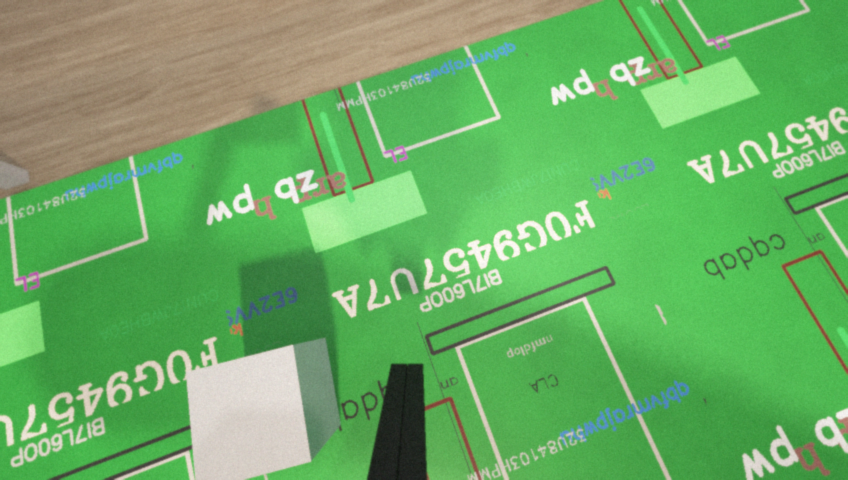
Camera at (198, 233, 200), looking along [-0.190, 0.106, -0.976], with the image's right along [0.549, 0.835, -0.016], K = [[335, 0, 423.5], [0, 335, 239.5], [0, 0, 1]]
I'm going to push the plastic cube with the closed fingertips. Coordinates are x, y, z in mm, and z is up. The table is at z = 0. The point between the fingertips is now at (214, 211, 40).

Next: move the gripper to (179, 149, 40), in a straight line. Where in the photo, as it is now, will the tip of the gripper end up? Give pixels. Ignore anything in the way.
(248, 382)

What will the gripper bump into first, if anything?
The plastic cube

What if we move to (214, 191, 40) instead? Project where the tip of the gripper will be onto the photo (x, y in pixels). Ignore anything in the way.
(369, 398)
